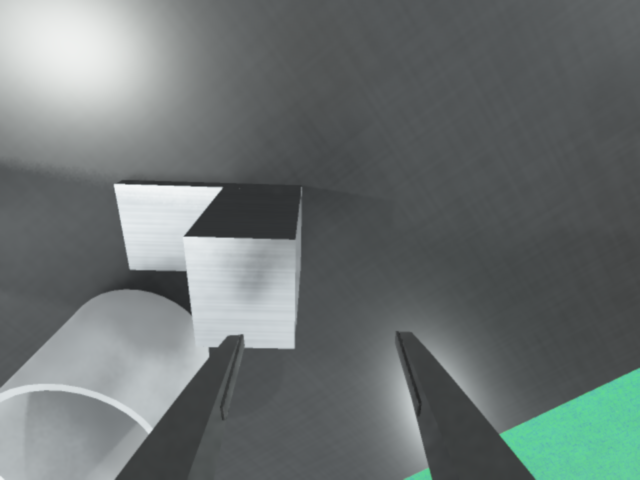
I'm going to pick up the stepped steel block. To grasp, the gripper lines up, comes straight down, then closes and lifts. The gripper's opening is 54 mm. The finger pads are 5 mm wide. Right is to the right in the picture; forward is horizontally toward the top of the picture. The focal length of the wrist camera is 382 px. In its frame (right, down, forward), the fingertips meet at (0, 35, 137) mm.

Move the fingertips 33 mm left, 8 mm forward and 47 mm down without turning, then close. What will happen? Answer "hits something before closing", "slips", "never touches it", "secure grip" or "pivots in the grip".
secure grip

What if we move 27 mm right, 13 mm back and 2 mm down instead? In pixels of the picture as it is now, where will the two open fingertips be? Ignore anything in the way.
(319, 364) and (462, 361)

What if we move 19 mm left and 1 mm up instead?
(190, 341) and (342, 339)

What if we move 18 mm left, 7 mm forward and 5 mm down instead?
(196, 315) and (345, 313)

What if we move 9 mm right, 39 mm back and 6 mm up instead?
(273, 431) and (413, 428)

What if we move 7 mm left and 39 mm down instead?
(243, 284) and (363, 282)

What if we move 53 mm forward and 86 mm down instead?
(264, 145) and (370, 144)

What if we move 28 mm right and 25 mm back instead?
(321, 391) and (461, 389)

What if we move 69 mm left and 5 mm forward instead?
(45, 329) and (199, 326)
